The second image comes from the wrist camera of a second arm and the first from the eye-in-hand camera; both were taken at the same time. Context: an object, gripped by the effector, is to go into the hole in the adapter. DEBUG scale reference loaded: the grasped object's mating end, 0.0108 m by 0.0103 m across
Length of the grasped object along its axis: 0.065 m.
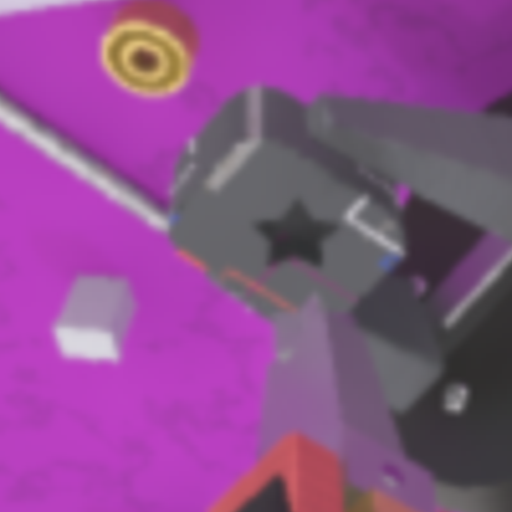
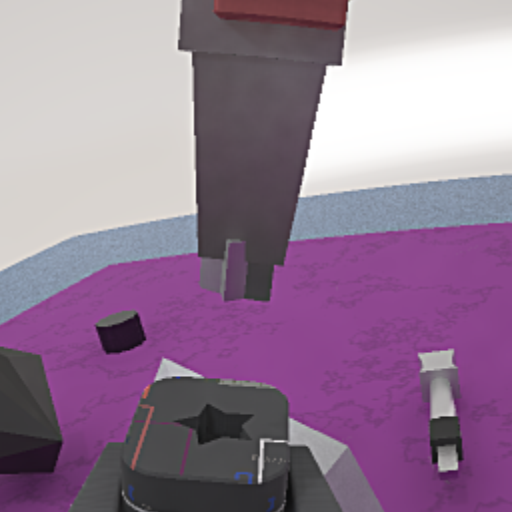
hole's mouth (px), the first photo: (296, 236)
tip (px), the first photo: (312, 324)
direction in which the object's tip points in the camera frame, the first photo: [-0.02, -0.46, 0.89]
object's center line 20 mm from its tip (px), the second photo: (251, 154)
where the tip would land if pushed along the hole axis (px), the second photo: (230, 426)
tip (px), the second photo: (238, 291)
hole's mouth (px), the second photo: (217, 424)
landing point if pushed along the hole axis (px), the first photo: (306, 227)
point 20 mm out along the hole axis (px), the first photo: (300, 322)
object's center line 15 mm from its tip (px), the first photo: (319, 397)
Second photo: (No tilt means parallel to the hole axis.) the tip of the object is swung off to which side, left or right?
left
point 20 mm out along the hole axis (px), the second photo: (222, 305)
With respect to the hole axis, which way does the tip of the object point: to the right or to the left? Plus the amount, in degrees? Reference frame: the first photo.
1° left
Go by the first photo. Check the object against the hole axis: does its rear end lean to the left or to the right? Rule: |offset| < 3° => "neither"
neither
